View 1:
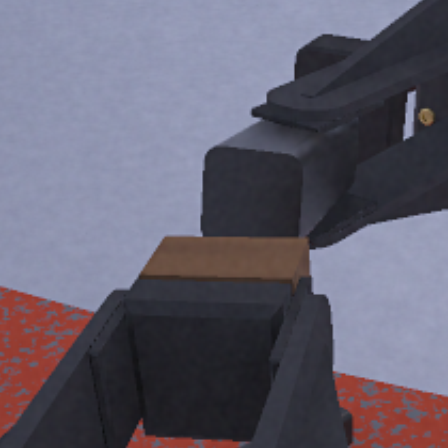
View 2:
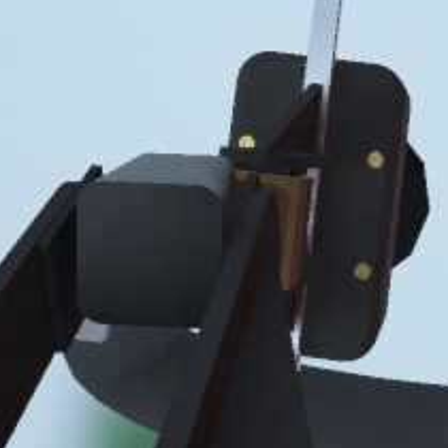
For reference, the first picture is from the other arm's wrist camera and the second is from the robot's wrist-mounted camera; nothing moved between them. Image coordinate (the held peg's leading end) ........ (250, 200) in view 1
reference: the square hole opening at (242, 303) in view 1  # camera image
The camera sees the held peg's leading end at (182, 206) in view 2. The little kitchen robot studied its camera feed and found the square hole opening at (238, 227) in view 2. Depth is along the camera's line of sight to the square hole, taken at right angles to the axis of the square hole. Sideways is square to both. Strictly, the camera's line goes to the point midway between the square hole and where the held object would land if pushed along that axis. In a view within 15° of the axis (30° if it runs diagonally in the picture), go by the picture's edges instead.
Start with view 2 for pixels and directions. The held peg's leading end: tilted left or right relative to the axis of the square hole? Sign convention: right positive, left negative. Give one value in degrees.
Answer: -9.0

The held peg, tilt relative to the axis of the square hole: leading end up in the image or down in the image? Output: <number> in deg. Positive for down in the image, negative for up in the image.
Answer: -4.1

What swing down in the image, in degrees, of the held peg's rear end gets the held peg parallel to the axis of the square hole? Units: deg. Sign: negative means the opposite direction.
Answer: -4.1

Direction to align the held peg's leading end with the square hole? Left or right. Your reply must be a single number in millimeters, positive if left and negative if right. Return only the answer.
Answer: -4.6

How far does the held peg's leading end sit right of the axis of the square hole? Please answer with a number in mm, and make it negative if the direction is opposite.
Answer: -4.6

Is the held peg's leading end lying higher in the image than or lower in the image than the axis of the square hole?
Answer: Higher

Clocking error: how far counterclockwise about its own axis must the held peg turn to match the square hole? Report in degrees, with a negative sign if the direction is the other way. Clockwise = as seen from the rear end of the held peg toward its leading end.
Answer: -5.6

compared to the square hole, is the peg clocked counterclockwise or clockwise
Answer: counterclockwise
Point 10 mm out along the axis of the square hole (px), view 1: (254, 276)
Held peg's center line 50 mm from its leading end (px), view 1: (310, 152)
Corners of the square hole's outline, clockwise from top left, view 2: (198, 173), (291, 186), (280, 281), (187, 267)
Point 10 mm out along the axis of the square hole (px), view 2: (229, 230)
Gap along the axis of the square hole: 31.2 mm
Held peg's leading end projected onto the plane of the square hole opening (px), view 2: (217, 201)
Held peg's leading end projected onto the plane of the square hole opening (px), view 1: (211, 273)

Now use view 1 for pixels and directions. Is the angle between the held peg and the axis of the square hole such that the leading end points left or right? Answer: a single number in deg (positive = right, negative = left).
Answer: -7.3

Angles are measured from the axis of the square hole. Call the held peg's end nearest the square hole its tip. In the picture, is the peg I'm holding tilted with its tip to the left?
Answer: Yes

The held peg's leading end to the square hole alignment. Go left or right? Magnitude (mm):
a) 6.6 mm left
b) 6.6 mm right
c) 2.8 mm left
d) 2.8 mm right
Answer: b
